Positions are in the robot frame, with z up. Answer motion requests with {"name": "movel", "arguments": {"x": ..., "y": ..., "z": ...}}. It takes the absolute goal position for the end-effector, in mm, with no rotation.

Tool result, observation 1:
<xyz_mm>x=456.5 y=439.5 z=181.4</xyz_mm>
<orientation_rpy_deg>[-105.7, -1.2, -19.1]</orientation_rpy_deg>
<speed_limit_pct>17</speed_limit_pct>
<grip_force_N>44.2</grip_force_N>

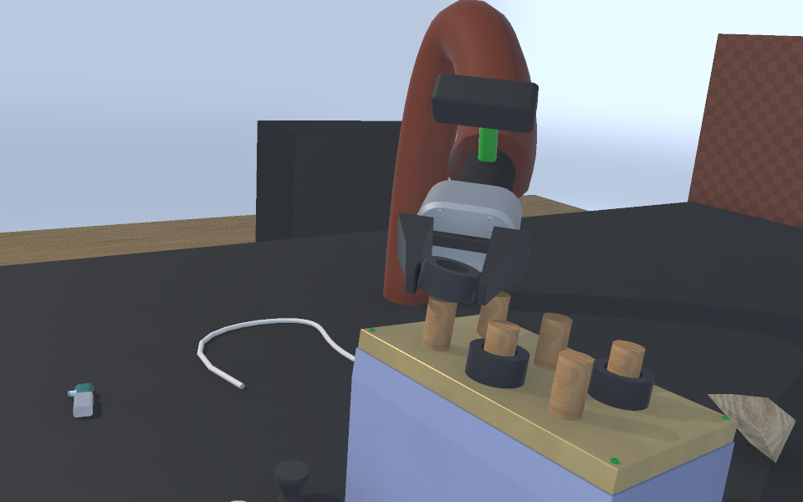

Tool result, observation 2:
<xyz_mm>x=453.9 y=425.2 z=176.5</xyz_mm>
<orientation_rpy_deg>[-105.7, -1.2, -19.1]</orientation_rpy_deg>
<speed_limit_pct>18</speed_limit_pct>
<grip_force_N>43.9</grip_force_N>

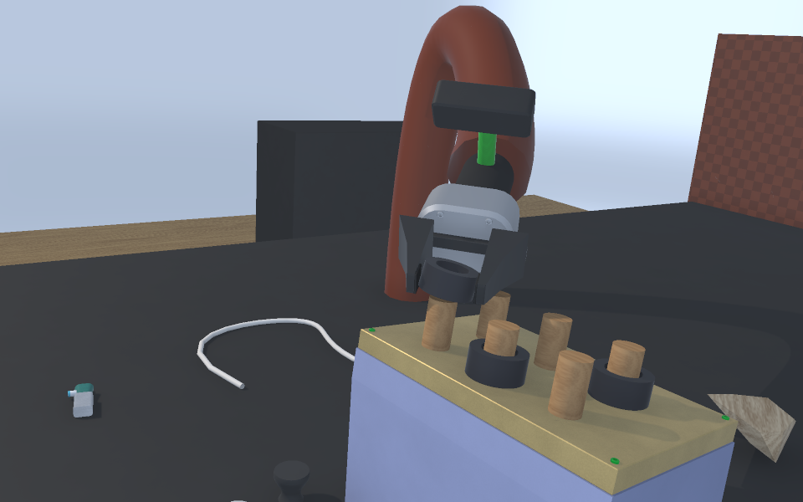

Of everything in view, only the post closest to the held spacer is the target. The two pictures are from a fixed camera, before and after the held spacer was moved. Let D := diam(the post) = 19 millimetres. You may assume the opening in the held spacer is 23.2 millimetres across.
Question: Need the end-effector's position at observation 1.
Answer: x=456.5 y=439.5 z=181.4
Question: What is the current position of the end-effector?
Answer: x=453.9 y=425.2 z=176.5
